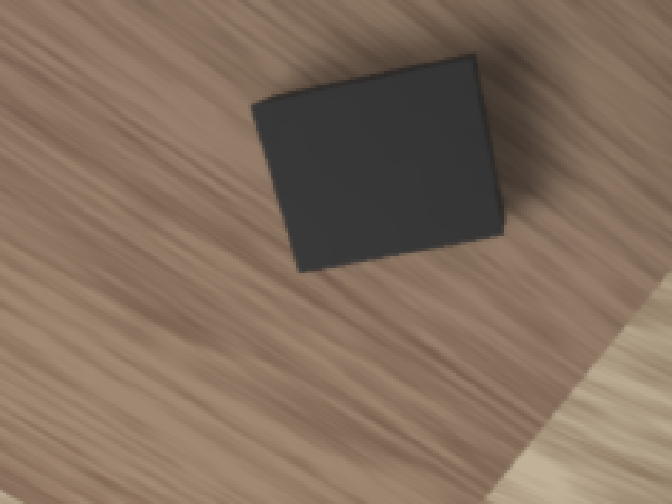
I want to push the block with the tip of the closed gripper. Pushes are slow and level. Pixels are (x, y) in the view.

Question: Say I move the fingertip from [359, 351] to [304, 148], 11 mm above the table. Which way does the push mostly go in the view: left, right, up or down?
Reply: up

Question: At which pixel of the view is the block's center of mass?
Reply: [386, 164]

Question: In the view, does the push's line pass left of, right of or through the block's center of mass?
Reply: Left of it

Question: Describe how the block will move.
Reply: It slides, and turns clockwise by about 45° (seen from above).
